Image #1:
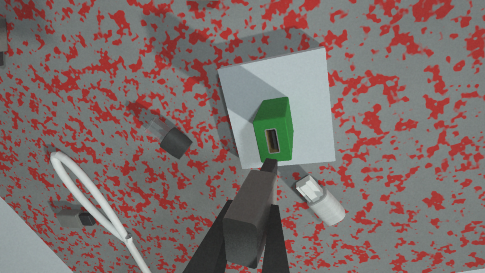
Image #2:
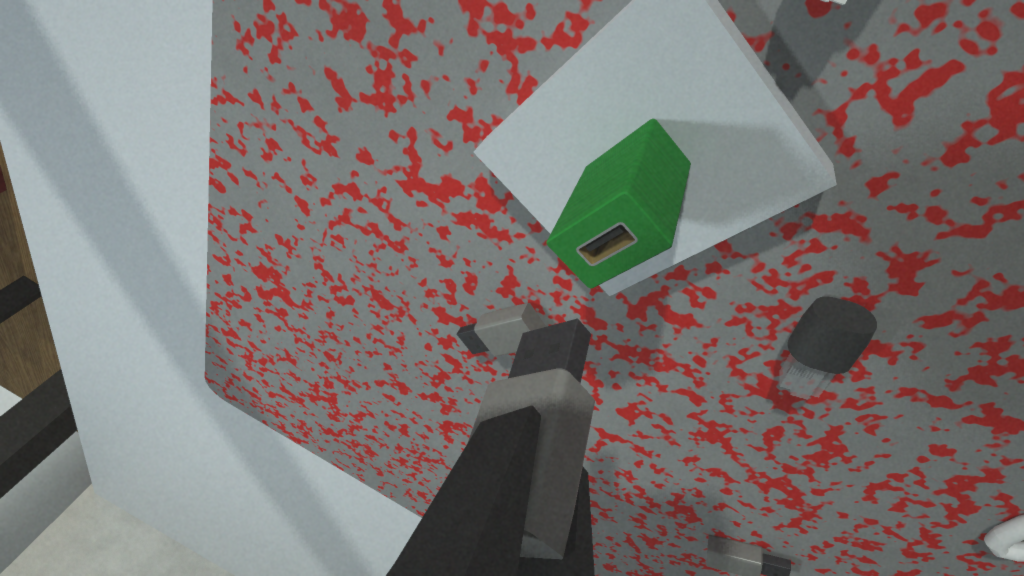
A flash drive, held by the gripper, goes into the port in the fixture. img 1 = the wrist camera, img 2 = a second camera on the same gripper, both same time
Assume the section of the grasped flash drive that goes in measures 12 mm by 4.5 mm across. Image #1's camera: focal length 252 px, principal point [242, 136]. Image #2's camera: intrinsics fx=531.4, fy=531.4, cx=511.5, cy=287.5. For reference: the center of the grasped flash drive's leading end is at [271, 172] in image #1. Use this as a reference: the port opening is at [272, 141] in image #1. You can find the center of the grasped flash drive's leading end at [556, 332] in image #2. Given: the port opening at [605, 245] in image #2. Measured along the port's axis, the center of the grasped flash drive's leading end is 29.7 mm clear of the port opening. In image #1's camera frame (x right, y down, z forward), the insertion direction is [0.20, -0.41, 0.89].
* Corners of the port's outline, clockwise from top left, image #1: [265, 130], [275, 129], [279, 151], [269, 152]
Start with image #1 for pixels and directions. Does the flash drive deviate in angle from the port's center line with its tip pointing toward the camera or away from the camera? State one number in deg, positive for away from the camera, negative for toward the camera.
-2
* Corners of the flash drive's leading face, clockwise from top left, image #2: [522, 332], [578, 317], [592, 333], [536, 347]
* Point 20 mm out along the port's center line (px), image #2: [582, 305]
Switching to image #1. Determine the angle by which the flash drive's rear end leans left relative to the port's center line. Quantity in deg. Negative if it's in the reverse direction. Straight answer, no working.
7
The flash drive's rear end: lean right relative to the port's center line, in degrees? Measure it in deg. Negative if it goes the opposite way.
-7
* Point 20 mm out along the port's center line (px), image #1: [267, 161]
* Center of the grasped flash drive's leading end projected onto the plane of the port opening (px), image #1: [277, 139]
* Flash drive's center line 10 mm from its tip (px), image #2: [543, 380]
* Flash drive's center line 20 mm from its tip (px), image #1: [257, 205]
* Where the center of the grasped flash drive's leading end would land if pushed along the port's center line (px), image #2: [595, 237]
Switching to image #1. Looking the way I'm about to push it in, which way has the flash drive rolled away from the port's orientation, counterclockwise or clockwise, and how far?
Clockwise, 11°.
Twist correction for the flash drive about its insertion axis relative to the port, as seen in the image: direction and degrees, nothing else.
counterclockwise 11°
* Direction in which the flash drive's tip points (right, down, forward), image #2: [0.26, -0.72, 0.65]
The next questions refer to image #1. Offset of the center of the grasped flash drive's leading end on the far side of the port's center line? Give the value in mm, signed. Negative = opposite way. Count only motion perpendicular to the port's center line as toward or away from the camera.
-1
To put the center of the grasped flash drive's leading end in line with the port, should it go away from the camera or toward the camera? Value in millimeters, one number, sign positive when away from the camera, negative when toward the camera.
1
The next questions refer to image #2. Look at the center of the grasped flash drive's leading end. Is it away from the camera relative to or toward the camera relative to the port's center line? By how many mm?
1 mm toward
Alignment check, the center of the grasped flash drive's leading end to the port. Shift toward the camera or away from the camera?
Away
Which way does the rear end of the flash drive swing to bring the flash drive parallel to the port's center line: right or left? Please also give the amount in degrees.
6° left
